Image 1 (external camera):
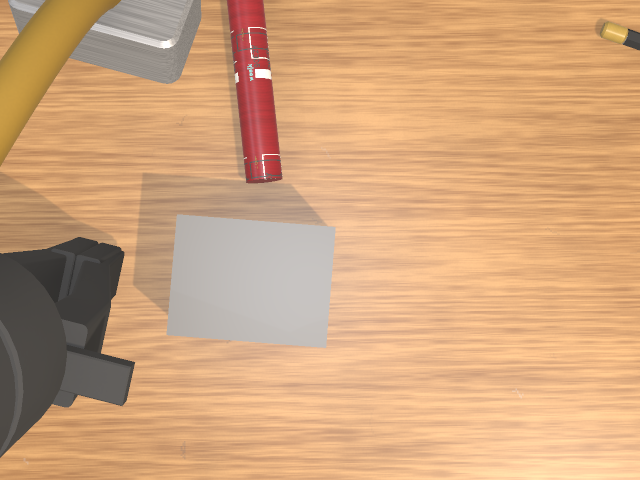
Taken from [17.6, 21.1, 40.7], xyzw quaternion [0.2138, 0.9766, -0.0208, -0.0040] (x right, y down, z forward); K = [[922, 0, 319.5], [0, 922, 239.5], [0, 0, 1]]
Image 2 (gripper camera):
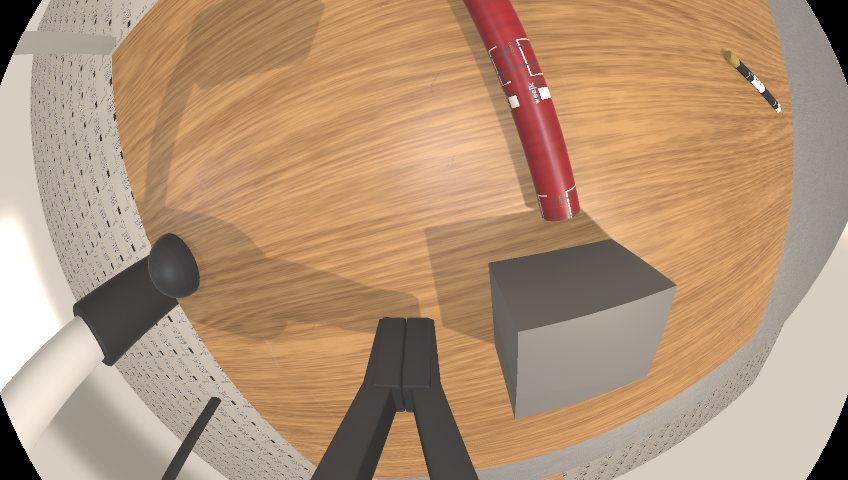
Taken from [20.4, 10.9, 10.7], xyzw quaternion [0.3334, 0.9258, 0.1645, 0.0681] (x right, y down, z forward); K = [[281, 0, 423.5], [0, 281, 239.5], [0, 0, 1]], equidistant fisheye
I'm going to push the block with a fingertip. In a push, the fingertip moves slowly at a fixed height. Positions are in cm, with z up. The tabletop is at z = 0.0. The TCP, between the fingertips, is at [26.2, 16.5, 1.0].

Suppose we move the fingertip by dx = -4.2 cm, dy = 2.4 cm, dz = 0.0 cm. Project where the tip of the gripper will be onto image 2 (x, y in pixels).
[517, 317]

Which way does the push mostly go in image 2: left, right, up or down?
right

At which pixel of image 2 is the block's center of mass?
[574, 323]

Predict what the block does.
It slides along with almost no turn.
